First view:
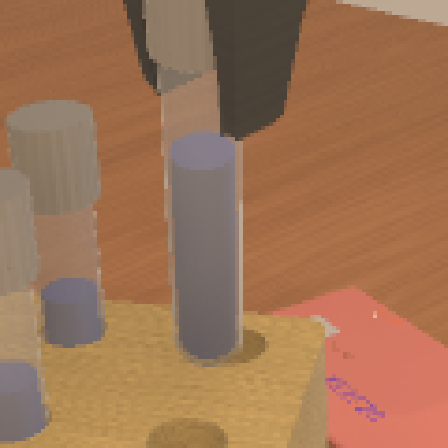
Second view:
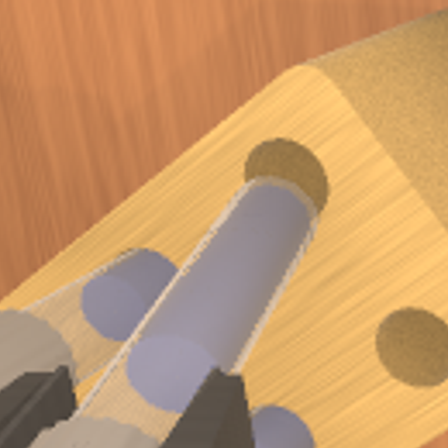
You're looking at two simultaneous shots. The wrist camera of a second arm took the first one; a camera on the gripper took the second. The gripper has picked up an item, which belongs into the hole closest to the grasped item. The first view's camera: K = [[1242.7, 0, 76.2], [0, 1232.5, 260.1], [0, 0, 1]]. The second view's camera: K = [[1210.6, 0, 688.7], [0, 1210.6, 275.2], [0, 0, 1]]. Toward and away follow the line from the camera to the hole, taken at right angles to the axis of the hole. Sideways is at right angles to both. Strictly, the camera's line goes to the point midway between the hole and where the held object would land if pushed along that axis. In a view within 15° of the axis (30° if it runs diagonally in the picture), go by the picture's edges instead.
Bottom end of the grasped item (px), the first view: [208, 344]
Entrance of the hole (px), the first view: [230, 345]
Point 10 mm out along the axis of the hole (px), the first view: [228, 294]
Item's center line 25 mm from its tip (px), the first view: [204, 232]
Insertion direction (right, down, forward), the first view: [0.09, 0.89, 0.45]
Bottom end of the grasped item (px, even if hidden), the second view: [276, 212]
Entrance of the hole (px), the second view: [286, 182]
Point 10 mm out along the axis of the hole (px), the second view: [249, 203]
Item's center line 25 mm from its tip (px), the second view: [219, 301]
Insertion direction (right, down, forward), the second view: [0.17, -0.34, 0.93]
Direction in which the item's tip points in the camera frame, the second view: [-0.03, -0.47, 0.88]
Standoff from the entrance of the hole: 1.3 mm
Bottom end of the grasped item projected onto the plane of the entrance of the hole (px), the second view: [281, 209]
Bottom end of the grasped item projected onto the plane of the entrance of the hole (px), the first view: [208, 350]
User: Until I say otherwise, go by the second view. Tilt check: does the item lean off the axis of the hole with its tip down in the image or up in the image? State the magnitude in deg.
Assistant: 12° up
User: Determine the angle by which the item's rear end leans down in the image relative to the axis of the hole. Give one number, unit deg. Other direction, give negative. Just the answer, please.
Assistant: +12
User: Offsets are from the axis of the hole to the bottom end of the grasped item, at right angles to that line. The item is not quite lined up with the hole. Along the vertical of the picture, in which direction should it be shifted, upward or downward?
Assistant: Upward
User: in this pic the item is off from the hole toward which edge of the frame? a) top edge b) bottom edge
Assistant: b
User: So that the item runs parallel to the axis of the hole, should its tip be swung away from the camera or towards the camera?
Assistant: Towards
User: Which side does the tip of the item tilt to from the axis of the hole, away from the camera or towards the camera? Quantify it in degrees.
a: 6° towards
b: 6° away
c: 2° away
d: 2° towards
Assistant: b
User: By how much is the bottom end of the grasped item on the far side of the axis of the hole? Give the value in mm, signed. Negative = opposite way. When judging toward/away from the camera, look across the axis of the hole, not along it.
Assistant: +3.0
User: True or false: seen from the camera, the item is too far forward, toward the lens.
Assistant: False
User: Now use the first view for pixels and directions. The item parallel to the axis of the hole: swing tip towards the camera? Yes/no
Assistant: Yes
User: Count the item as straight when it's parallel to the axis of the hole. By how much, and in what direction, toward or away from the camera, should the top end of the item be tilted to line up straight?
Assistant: 14° away from the camera
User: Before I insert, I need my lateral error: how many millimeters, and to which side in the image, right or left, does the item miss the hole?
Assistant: 3.8 mm, left
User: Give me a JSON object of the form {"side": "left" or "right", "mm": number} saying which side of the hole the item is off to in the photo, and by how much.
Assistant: {"side": "left", "mm": 3.8}
